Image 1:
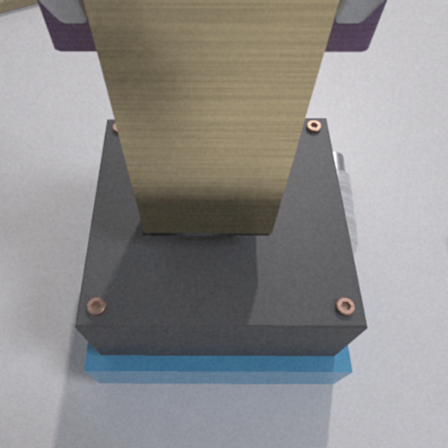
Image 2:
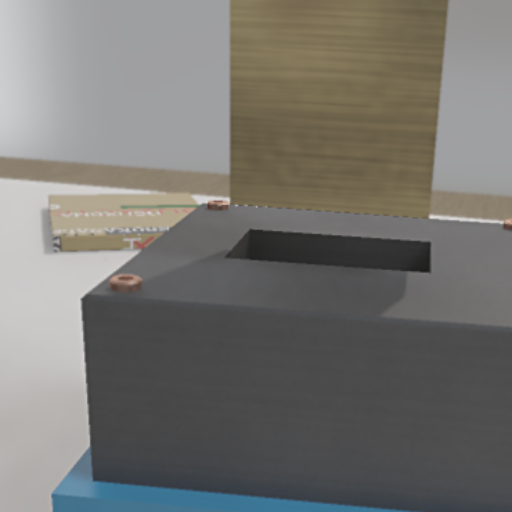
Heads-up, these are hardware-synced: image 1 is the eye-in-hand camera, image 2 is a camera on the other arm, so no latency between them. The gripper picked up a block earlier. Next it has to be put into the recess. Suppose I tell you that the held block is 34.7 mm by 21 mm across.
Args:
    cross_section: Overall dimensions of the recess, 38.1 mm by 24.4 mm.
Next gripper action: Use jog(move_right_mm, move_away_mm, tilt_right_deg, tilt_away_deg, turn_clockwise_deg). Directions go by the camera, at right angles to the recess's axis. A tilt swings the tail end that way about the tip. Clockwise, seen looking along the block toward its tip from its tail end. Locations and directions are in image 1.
jog(-0.7, 6.9, 0, 0, -1)
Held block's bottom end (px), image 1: (208, 201)
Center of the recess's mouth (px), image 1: (205, 202)
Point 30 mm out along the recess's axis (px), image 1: (206, 136)
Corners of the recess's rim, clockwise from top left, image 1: (148, 171), (263, 170), (269, 235), (142, 235)
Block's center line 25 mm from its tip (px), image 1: (208, 140)
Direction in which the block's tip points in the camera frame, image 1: [0.01, 0.49, 0.87]
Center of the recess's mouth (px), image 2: (333, 249)
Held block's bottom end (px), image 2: (335, 200)
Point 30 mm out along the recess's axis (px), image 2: (341, 88)
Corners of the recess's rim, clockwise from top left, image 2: (249, 229), (431, 241), (431, 273), (223, 257)
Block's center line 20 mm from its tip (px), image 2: (340, 85)
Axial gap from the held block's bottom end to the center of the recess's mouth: 10.9 mm
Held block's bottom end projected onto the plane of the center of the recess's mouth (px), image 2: (332, 258)
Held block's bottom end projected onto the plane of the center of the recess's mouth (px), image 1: (207, 220)
